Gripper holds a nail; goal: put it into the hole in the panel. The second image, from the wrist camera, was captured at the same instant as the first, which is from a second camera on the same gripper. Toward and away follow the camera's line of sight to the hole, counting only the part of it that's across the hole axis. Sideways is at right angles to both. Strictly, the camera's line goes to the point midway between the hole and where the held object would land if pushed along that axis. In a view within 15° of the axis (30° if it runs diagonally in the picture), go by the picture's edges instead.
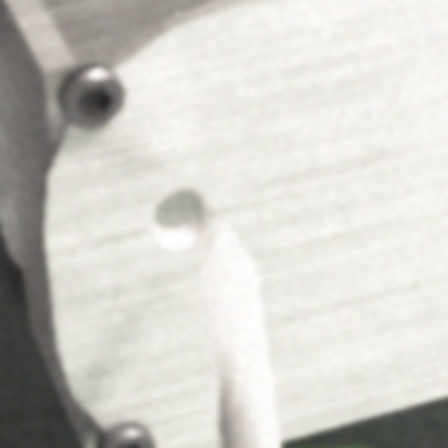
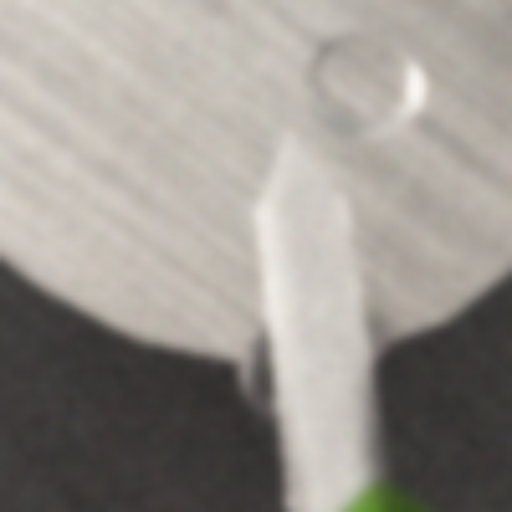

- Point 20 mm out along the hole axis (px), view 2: (320, 245)
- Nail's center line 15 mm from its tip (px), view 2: (316, 310)
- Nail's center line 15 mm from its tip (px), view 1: (235, 328)
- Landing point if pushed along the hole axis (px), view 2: (307, 93)
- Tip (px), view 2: (294, 137)

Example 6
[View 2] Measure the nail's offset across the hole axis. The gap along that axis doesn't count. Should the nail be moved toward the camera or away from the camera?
toward the camera

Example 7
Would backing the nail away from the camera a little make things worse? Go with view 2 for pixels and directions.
Yes

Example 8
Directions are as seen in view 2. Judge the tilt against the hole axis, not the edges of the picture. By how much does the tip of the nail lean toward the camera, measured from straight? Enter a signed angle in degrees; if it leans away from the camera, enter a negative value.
8°

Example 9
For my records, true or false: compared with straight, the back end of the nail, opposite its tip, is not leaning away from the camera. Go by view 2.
False
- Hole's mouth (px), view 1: (182, 218)
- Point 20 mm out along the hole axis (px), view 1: (256, 345)
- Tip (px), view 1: (222, 227)
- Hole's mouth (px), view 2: (363, 85)

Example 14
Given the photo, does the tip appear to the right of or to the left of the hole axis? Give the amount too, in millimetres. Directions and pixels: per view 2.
2.8 mm left

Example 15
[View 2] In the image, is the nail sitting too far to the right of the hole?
No
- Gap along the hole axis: 5.9 mm
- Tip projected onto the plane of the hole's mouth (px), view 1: (201, 192)
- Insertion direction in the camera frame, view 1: [-0.32, -0.52, 0.79]

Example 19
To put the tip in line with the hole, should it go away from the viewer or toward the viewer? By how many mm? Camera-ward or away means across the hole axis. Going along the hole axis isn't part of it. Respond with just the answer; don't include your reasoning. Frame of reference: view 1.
1.5 mm away

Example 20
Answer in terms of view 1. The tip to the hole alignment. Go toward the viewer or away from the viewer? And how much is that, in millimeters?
1.5 mm away

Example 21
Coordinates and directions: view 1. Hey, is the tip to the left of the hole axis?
No
